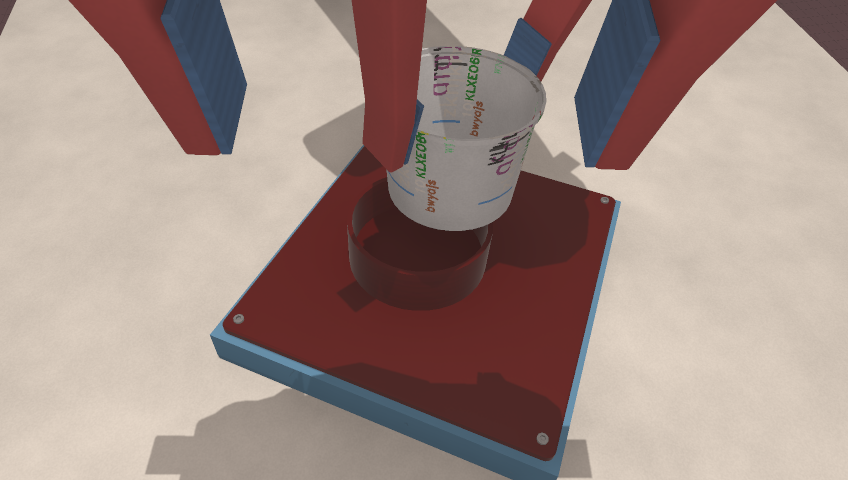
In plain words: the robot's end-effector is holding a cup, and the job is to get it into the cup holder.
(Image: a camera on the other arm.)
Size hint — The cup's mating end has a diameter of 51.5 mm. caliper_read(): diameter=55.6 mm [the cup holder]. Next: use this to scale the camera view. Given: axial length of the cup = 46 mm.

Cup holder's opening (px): (420, 219)
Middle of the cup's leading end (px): (450, 186)
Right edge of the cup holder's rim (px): (488, 226)
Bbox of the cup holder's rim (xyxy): [352, 175, 487, 271]
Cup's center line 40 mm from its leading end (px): (458, 103)
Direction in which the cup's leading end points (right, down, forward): [-0.05, 0.68, 0.73]
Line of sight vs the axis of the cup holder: 45°
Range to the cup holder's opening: 22.7 cm
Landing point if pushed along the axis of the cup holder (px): (448, 199)
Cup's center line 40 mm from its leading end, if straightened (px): (460, 103)
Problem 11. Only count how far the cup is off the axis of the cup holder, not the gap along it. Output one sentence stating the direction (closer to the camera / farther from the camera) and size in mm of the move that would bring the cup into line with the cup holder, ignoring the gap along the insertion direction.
Move it 14 mm closer to the camera.
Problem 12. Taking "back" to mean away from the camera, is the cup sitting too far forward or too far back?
too far back
